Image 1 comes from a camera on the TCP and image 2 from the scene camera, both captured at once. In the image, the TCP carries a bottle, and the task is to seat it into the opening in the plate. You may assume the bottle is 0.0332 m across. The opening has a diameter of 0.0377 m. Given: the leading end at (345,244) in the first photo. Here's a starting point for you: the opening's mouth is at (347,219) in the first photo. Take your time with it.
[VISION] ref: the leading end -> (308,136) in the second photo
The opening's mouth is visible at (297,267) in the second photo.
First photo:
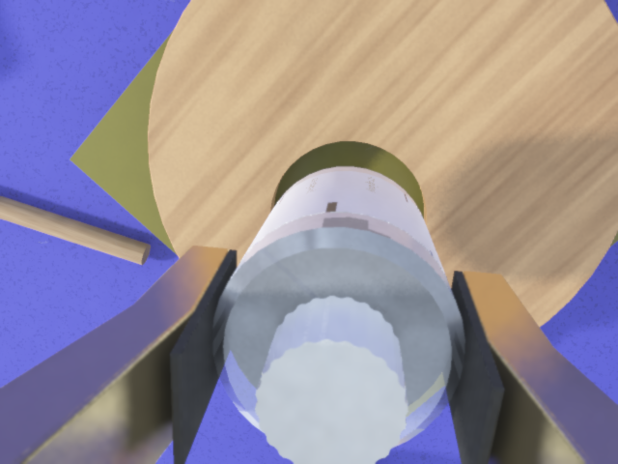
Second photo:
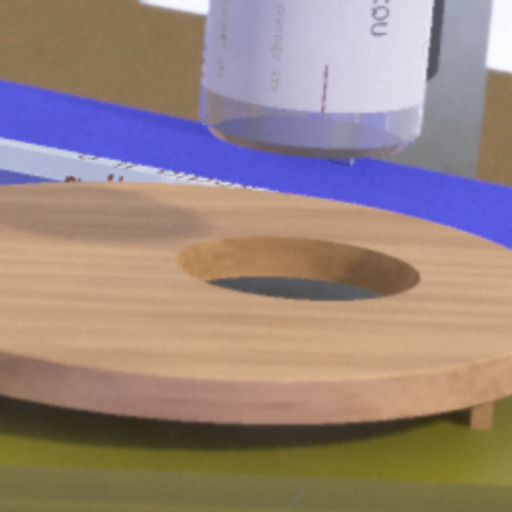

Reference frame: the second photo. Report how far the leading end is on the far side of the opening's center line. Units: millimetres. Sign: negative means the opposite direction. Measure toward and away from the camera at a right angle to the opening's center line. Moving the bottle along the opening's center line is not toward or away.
0

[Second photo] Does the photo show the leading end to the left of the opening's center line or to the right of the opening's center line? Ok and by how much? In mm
0 mm
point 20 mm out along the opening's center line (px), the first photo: (345,243)
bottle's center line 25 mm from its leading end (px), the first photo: (341,288)
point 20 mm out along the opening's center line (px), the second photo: (308,139)
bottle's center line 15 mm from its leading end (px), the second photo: (316,37)
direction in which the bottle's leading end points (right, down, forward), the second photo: [-0.06, 0.94, 0.35]
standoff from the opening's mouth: 20 mm
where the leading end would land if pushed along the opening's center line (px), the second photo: (296,267)
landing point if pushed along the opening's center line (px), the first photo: (348,219)
